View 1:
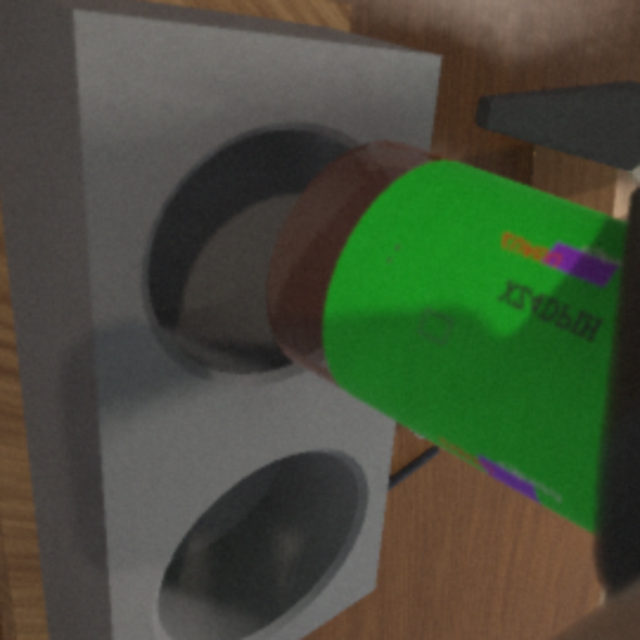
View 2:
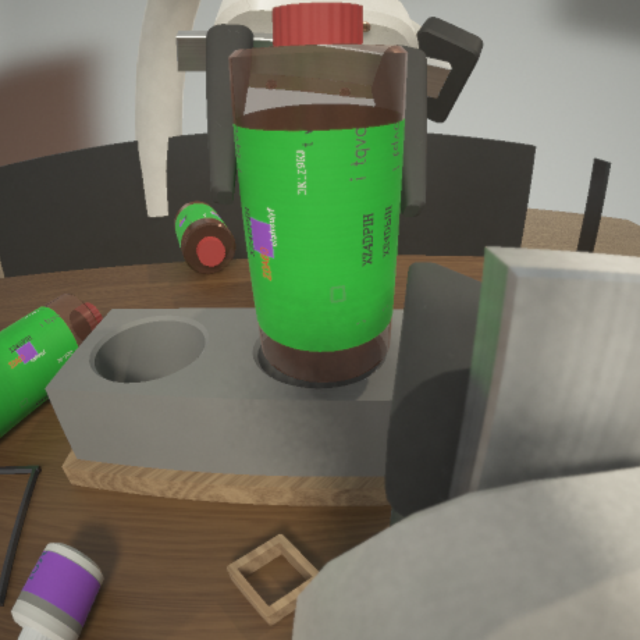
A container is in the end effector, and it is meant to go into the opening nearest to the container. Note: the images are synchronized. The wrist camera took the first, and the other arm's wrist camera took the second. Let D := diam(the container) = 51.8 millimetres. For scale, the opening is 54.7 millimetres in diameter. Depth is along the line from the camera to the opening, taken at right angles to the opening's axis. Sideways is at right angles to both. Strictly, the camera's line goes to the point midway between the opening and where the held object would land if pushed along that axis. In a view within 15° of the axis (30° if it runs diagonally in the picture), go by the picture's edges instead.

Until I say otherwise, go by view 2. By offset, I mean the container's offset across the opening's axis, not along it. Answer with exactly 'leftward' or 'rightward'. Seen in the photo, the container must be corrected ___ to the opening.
leftward

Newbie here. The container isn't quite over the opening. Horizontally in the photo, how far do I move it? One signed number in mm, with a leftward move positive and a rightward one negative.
+2.6 mm

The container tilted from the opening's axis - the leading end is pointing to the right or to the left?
right

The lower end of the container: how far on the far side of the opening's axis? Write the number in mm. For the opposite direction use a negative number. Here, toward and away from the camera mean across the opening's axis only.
-10.6

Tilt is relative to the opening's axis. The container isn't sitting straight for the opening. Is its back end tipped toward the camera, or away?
Toward

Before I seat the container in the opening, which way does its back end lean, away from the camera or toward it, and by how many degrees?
Toward the camera, by 8.1 degrees.

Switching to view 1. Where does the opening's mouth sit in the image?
(290, 260)

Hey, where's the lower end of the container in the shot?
(361, 256)

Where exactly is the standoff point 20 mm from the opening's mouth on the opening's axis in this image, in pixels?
(348, 295)

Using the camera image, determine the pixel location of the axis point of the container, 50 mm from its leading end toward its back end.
(560, 347)

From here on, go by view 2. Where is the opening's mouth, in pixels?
(319, 347)

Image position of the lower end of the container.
(325, 340)

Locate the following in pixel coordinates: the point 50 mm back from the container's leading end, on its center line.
(321, 225)

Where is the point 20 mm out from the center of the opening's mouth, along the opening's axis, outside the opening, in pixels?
(319, 306)

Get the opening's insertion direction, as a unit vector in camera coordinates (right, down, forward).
[-0.03, 0.86, 0.50]

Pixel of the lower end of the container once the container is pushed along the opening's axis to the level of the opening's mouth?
(325, 361)

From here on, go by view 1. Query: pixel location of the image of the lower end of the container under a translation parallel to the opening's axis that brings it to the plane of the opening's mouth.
(333, 241)

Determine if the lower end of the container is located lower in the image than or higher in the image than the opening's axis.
higher

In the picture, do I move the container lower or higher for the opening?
Move it lower in the picture.
